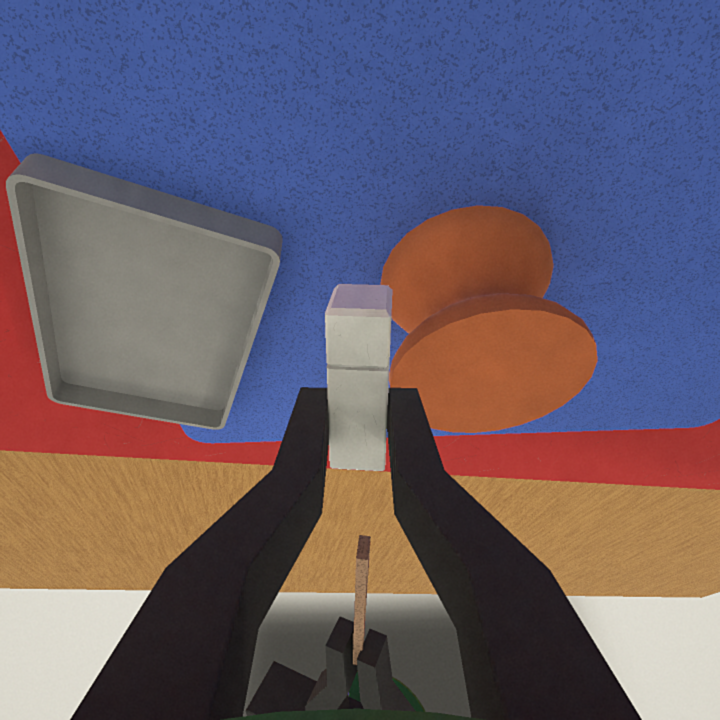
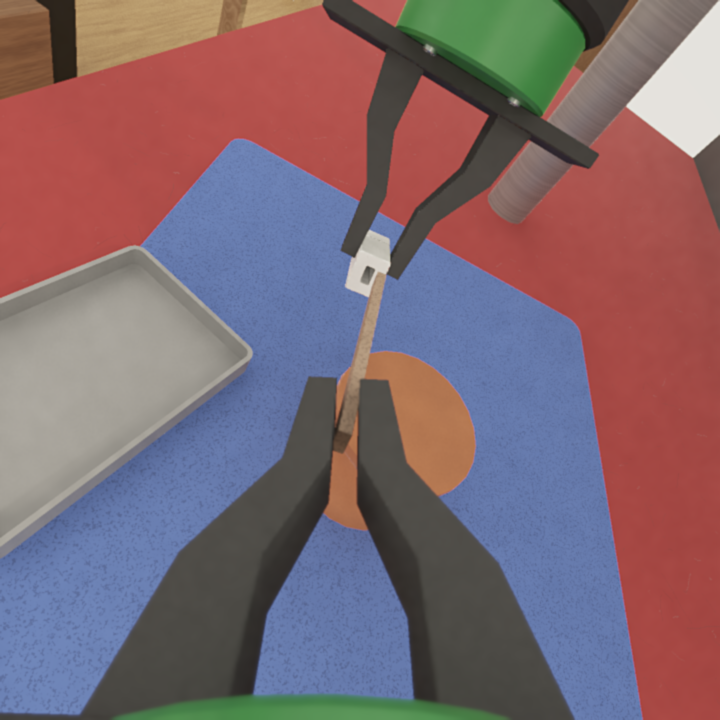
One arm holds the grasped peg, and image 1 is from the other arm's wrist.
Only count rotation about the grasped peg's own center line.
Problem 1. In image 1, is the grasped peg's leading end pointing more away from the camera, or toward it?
toward

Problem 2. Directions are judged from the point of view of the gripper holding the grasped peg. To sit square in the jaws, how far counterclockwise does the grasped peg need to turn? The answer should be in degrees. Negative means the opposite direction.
16
